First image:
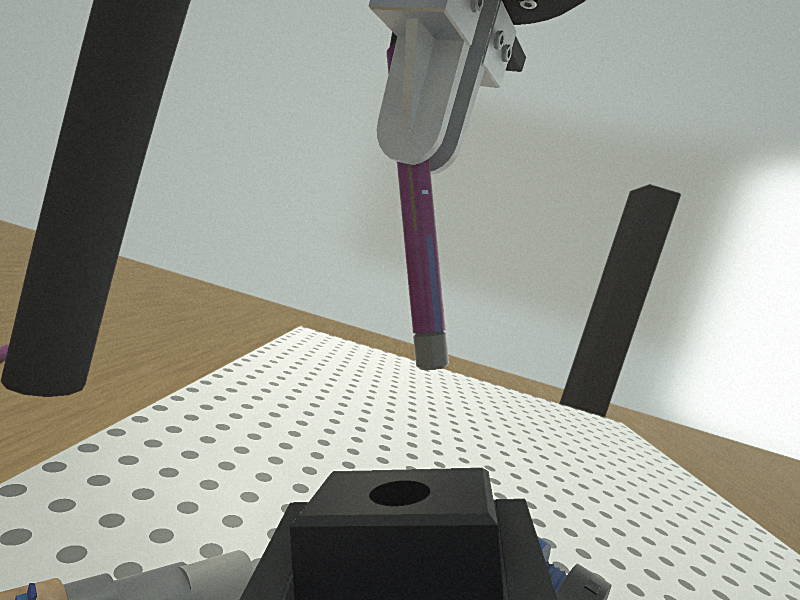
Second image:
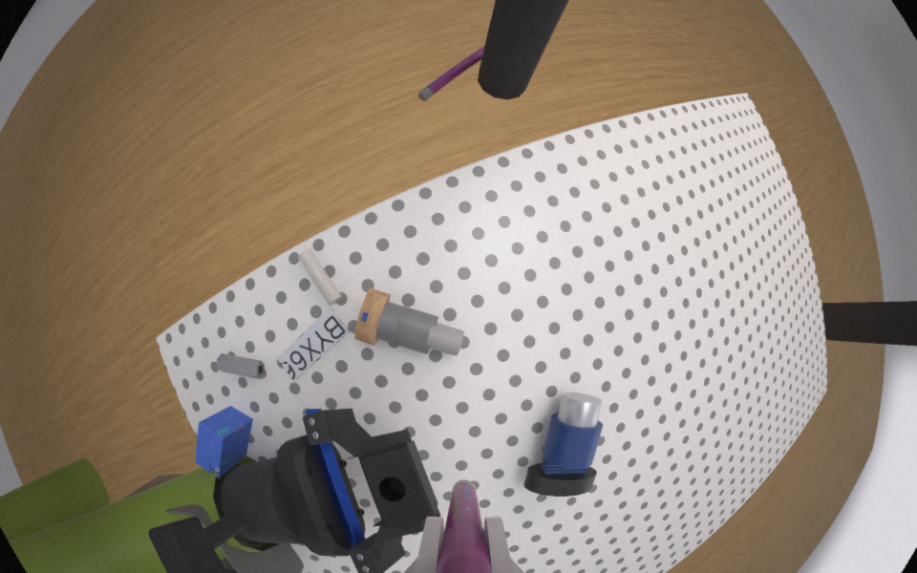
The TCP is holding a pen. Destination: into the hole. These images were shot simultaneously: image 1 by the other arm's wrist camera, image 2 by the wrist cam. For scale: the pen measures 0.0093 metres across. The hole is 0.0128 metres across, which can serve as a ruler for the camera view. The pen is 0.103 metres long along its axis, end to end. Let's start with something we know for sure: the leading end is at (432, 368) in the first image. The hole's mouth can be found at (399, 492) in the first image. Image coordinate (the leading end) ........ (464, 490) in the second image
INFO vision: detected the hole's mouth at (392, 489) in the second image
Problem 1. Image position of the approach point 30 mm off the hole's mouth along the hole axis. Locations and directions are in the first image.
(389, 347)
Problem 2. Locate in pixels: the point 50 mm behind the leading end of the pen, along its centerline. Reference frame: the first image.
(415, 190)
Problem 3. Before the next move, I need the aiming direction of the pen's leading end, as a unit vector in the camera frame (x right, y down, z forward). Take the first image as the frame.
[0.09, 1.00, -0.01]
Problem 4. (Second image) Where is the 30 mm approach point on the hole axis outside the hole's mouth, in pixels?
(377, 503)
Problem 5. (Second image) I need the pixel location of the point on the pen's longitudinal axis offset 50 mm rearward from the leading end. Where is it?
(464, 525)
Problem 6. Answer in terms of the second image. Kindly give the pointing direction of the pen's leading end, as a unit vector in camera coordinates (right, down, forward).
[0.00, 0.40, 0.92]
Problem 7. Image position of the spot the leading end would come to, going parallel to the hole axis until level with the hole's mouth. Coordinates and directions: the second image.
(463, 481)
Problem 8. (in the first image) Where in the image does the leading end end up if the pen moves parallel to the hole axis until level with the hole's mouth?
(438, 442)
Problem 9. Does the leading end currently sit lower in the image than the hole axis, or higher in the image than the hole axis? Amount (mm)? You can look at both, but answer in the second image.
higher, 5.5 mm
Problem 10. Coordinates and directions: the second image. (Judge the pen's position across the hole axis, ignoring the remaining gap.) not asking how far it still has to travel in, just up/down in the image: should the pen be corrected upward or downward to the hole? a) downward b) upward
a
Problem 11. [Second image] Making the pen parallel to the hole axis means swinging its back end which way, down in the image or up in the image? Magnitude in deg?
down, 1 degree
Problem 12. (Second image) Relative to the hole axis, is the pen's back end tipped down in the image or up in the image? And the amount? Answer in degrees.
up, 1 degree
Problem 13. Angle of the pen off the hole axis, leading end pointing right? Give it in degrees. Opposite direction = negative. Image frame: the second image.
1
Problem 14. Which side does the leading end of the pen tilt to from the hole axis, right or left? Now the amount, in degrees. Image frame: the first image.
right, 1 degree
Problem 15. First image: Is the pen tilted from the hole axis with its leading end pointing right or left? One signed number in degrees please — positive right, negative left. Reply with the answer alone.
1
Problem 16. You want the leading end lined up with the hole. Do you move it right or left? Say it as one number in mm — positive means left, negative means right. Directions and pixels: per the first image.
10.0
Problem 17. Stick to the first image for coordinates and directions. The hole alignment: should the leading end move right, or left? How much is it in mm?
left, 10.0 mm
